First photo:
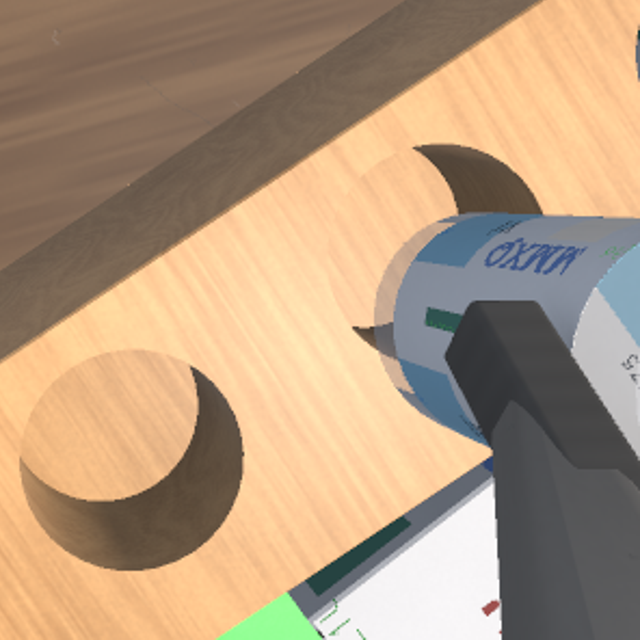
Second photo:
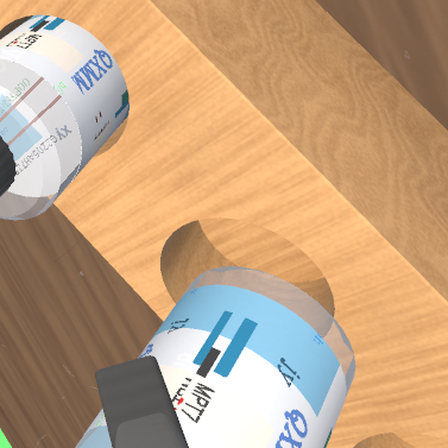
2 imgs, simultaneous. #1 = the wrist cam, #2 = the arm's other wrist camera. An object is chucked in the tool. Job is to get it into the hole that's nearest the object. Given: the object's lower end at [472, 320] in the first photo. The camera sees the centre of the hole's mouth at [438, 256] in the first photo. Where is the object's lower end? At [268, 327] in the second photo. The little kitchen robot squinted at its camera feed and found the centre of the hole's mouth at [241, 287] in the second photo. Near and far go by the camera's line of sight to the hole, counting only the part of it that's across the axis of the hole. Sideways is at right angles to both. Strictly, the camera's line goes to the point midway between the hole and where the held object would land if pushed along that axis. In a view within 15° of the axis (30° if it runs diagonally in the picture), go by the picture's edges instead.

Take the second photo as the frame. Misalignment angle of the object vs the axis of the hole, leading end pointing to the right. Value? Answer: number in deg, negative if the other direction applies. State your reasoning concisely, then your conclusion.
Leading end at [268, 327]
20 mm back along its center line: [219, 415]
If it were straight, that would be at [234, 420]
The difference has a component of 15.6 px to the left
At about 7.81 px/mm, that's 15.6 / 7.81 = 2.0 mm
Its tail end leans asin(2.0 / 20) = 6° that way, so its leading end points to the right
Answer: +6
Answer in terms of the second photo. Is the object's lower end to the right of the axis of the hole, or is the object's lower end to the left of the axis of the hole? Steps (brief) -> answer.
Leading end at [268, 327], hole at [241, 287]
Gap along the axis ≈ 8.3 mm
Pushed straight in, it lands at [280, 294]
Its miss has a component of 38.8 px to the right
Scale that way ≈ 6.34 px/mm
Offset = 38.8 / 6.34 = 6.1 mm
Answer: Right
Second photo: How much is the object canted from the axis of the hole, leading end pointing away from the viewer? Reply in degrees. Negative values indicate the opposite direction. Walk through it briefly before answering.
If it were straight, the object would be seen about 46° from end-on
It's seen about 48° from end-on
Its tail end leans 48 - 46 = 2° away from the viewer, so its leading end points toward the viewer
Answer: -2
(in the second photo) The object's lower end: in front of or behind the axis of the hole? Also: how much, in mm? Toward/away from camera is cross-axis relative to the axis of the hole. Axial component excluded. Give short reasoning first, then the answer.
The second photo: leading end at [268, 327], hole at [241, 287]
The first photo: leading end at [472, 320], hole at [438, 256]
Let g be the gap along the axis, d the offset away from the second photo's camera, and s the offset to the right in the second photo
s ≈ 6.1 mm
In the second photo it looks 3.9 mm out along the axis: 0.69 g + 0.72 d - 0.02 s = 3.9
In the first photo it looks 5.8 mm out along the axis: 0.51 g - 0.86 d - 0.09 s = 5.8
Solving: g = 8.4 mm, d = -2.4 mm
Answer: In front, 2.4 mm
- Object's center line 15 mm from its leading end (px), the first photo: [554, 339]
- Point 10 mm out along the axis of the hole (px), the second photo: [225, 325]
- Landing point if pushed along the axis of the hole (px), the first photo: [436, 305]
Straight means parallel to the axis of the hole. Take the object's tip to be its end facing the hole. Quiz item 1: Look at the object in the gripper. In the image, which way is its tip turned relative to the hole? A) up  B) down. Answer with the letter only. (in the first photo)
B
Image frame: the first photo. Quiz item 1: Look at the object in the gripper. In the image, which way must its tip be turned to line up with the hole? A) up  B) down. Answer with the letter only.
A
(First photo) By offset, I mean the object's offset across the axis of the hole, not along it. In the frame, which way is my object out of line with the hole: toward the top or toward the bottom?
bottom
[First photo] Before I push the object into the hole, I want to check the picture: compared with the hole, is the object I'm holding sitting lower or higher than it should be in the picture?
lower
